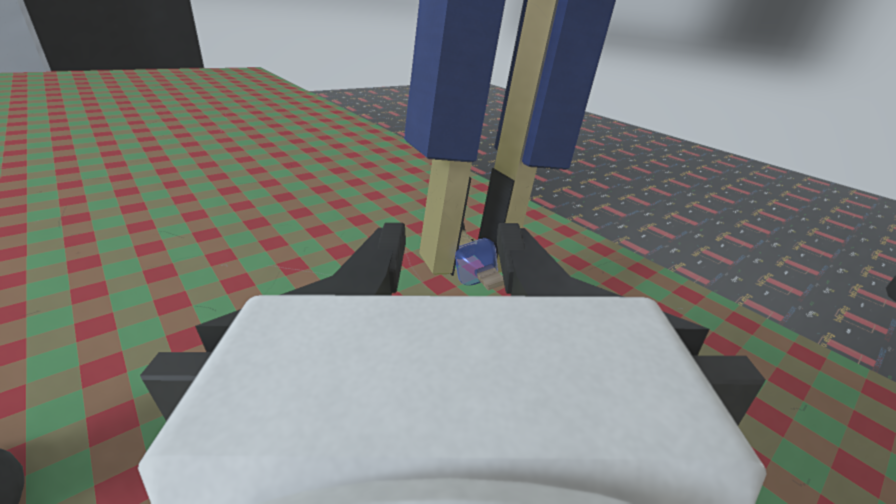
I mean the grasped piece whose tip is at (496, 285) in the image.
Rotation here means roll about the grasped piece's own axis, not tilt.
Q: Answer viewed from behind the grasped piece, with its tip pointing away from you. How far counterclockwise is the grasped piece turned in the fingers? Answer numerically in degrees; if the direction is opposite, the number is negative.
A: -18
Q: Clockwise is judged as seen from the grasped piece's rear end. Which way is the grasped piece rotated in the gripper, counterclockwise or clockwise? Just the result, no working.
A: clockwise
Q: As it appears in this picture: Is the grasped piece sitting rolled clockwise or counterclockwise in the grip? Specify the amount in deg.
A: 18 degrees counterclockwise
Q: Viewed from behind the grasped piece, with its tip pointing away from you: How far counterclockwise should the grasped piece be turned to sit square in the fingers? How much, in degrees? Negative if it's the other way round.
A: +18
